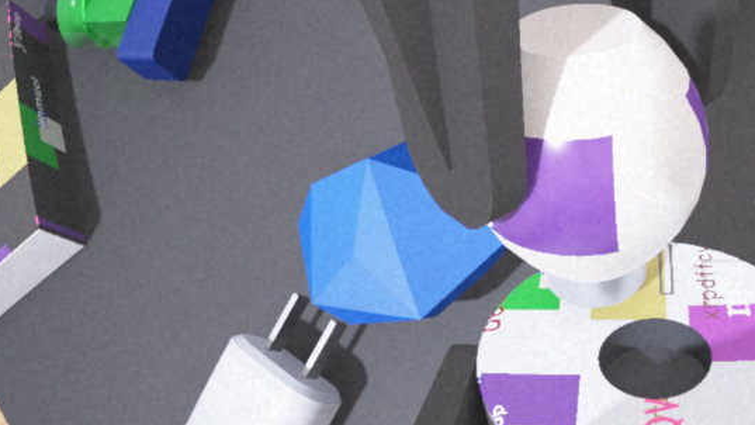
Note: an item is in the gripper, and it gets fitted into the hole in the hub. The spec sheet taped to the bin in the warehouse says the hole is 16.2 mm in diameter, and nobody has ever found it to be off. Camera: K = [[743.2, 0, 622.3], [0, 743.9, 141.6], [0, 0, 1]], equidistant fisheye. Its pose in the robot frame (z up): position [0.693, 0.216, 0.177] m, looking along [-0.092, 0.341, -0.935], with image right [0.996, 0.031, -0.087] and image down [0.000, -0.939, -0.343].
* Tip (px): [596, 274]
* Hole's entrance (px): [654, 356]
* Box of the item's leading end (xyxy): [548, 243, 643, 307]
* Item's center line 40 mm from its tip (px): [575, 35]
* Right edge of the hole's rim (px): [711, 353]
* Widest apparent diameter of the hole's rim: 114 px
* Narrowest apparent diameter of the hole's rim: 81 px
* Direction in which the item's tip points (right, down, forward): [0.05, 0.85, 0.53]
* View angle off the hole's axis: 44°
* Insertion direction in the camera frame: [0.03, 0.87, 0.49]
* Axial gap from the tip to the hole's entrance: 3 mm
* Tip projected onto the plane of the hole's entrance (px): [597, 288]
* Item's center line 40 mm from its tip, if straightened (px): [581, 30]

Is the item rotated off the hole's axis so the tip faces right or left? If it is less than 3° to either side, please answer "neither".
neither

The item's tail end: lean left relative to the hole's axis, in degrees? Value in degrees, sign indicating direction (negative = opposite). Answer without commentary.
1

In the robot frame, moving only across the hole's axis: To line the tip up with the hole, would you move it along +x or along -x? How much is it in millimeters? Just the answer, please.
+x, 10 mm

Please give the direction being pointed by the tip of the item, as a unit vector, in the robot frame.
[0.00, -0.62, -0.79]

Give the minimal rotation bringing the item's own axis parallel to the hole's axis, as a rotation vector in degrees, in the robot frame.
[-3, 1, 0]

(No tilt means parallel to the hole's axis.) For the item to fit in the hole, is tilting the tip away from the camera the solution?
No

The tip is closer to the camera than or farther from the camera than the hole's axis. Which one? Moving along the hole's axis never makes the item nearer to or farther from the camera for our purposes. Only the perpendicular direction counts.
Farther

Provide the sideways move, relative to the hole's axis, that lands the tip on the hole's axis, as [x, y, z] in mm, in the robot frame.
[9.8, -11.2, 9.3]

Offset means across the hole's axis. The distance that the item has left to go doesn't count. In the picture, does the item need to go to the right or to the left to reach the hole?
It needs to go to the right.
